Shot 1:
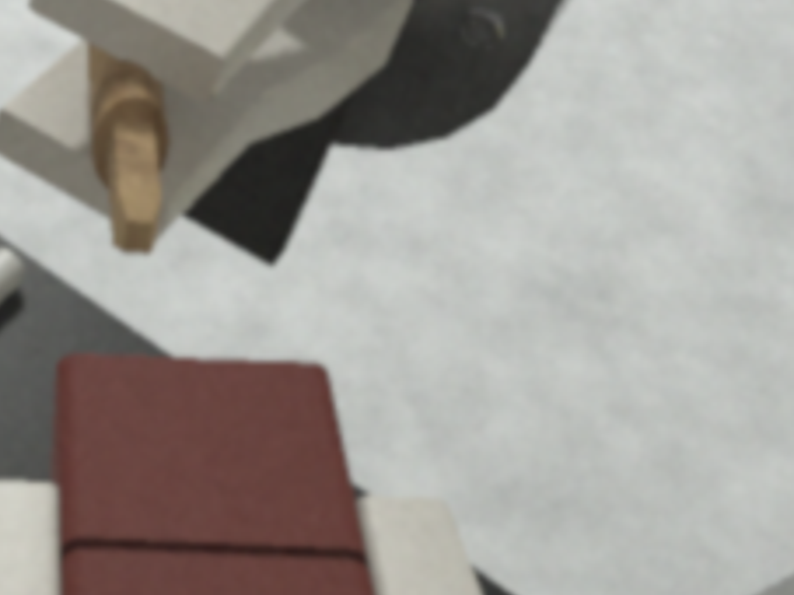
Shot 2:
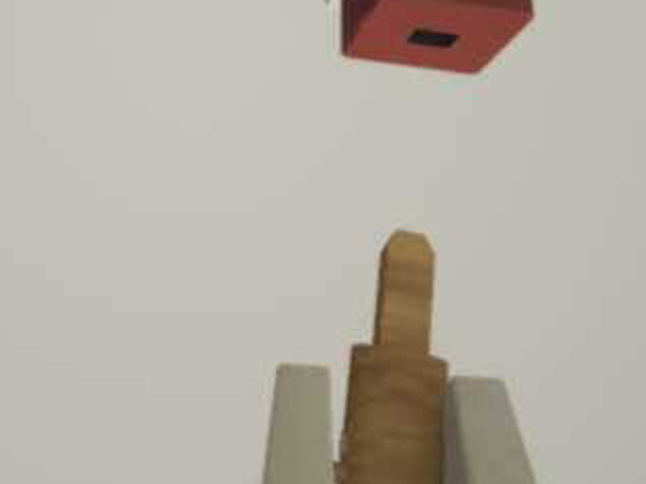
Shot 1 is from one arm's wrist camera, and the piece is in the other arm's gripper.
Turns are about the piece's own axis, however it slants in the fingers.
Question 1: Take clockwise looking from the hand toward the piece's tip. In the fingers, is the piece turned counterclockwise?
No
